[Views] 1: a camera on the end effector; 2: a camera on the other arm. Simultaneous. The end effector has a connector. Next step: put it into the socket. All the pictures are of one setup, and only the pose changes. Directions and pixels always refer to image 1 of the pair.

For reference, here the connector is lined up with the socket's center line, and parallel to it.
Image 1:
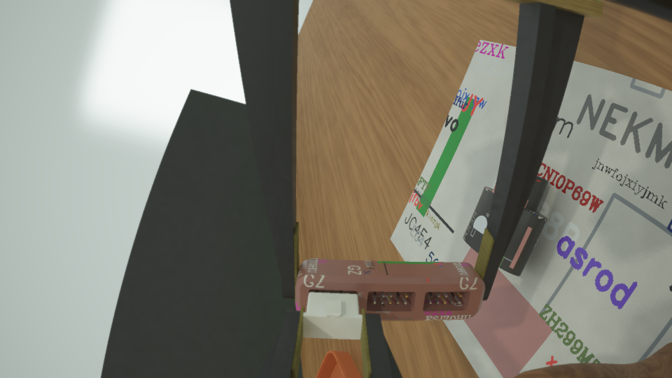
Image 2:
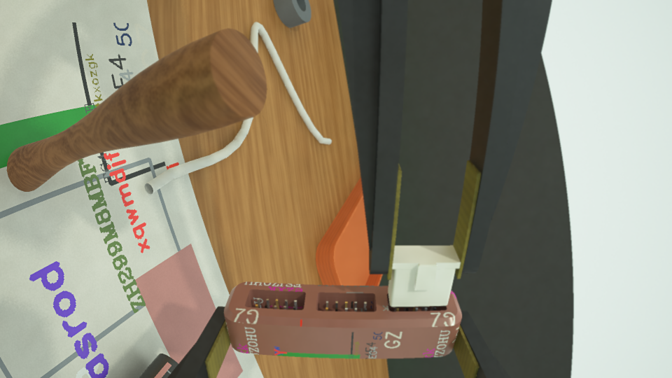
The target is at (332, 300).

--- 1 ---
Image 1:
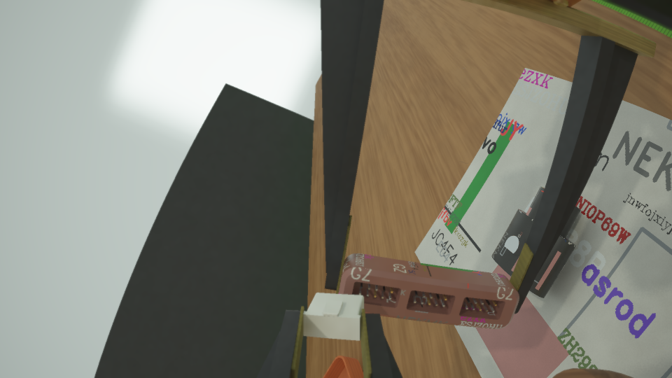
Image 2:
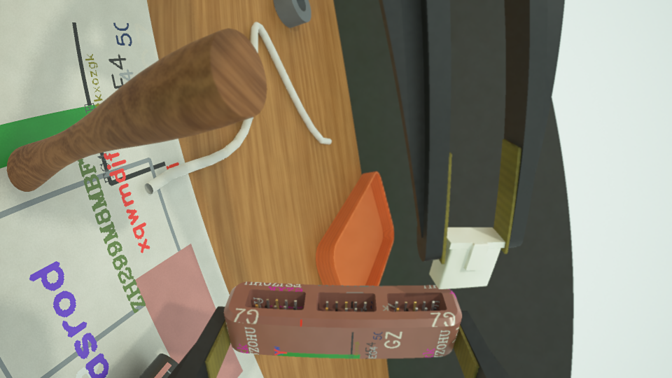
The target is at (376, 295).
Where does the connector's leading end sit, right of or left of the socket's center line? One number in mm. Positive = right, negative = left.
-13.4
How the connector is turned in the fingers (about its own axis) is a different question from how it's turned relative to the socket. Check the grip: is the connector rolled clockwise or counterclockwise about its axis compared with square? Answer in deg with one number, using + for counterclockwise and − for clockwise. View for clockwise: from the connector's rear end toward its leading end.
+5
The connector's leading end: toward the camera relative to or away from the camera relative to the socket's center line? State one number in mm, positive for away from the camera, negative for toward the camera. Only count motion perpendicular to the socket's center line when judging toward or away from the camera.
+1.0
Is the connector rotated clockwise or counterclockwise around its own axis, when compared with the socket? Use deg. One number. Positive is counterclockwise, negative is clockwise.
+11
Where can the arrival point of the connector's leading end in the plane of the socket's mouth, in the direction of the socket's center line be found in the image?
(341, 295)
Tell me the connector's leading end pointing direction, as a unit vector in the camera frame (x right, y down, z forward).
[0.20, -0.22, 0.96]

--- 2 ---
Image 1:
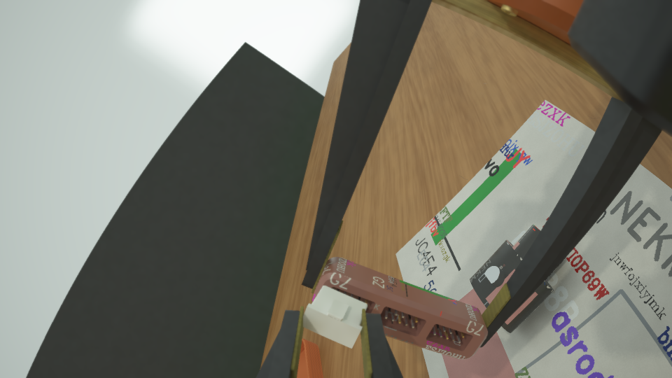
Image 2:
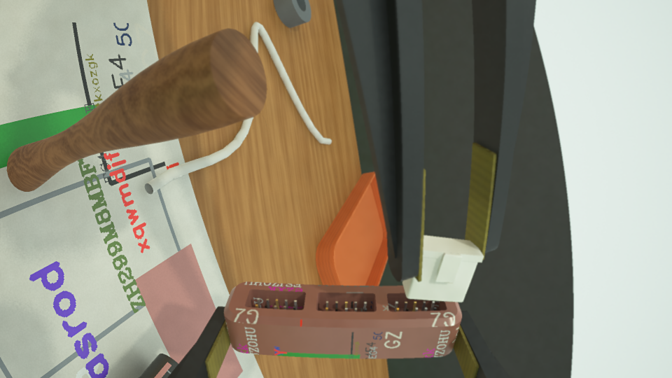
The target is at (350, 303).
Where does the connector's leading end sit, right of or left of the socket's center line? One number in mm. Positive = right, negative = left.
-3.0
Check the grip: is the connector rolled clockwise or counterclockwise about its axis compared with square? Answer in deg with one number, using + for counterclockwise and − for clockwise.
-17
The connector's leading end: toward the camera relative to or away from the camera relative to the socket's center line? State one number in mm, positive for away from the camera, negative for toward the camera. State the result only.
-3.4
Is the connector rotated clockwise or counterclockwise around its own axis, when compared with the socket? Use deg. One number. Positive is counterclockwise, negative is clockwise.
+2
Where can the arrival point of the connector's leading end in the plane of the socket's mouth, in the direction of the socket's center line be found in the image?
(343, 295)
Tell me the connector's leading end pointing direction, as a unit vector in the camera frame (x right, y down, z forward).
[0.27, -0.25, 0.93]

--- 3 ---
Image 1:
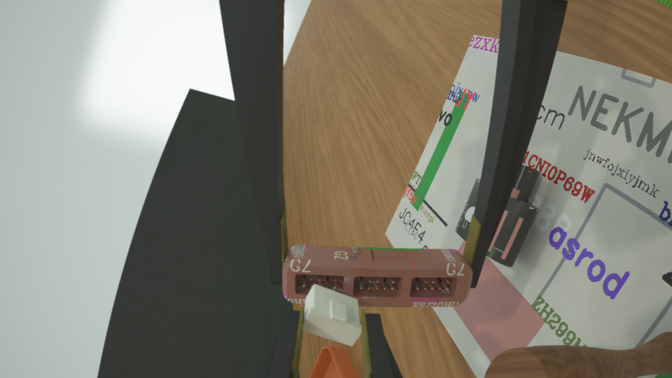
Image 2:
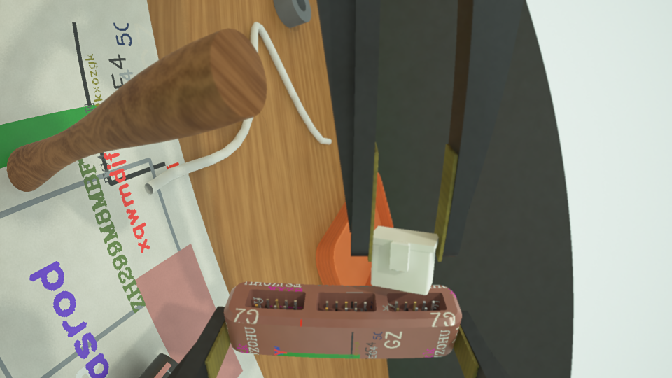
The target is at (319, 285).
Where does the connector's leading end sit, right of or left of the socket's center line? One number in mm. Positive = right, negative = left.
+4.9
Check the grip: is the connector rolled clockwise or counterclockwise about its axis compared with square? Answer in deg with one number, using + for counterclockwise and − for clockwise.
-23
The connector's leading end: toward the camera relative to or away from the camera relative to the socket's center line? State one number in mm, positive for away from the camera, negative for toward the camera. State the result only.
+3.2
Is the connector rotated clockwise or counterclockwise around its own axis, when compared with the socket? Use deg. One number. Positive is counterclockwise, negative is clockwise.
-23
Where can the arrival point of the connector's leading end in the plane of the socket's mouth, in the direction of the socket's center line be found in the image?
(331, 293)
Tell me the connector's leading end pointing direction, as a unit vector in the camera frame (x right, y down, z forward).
[-0.01, -0.37, 0.93]

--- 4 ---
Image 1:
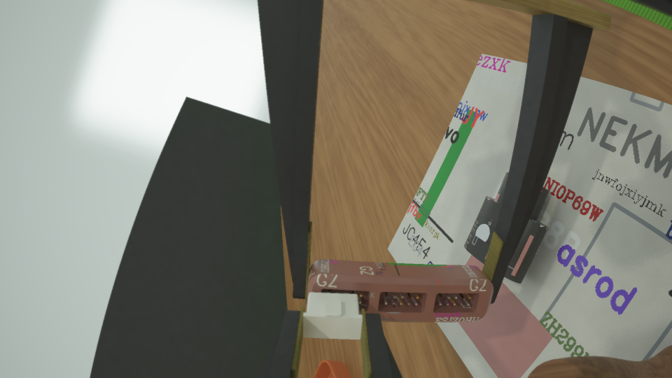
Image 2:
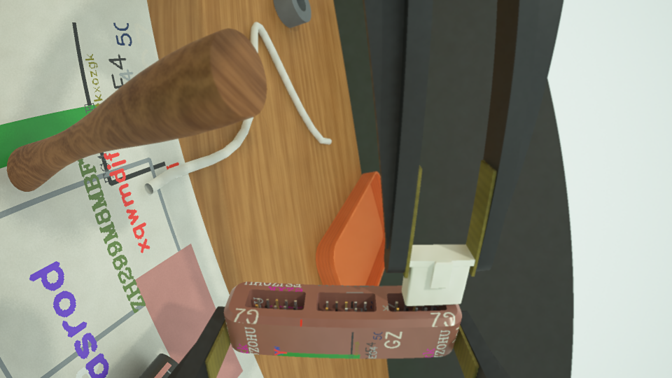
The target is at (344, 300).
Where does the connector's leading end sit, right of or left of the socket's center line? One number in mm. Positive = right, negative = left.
-4.6
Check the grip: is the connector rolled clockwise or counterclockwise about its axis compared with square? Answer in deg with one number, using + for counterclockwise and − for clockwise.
0
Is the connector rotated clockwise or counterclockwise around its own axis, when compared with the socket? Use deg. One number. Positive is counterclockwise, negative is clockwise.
+2
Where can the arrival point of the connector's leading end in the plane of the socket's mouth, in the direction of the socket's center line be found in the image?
(332, 300)
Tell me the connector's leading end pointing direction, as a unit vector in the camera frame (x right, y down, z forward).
[0.01, -0.25, 0.97]
